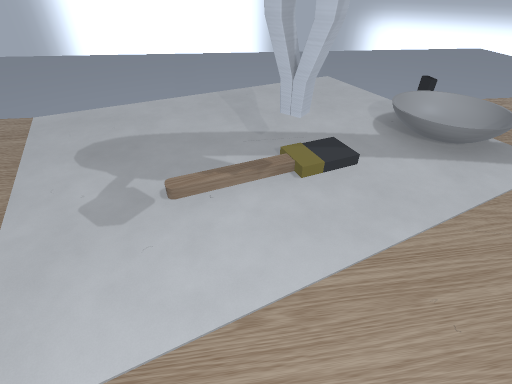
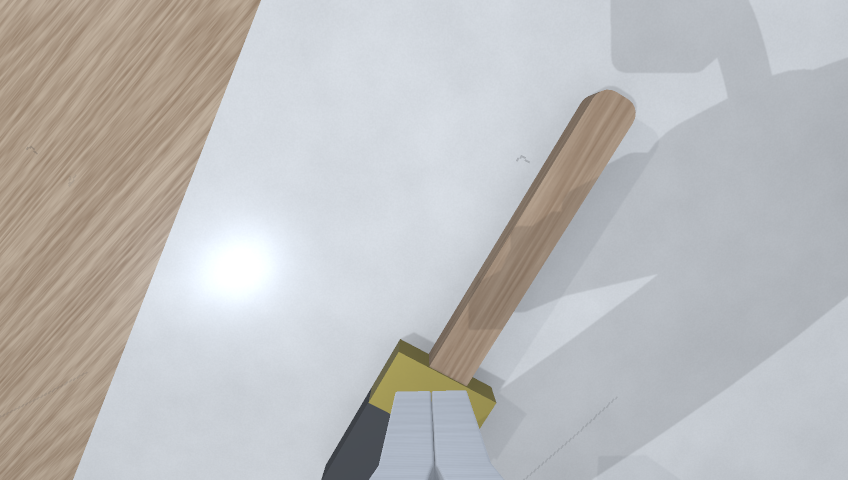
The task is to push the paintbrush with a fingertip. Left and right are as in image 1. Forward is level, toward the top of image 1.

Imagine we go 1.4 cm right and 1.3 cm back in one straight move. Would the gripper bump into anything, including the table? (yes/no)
no
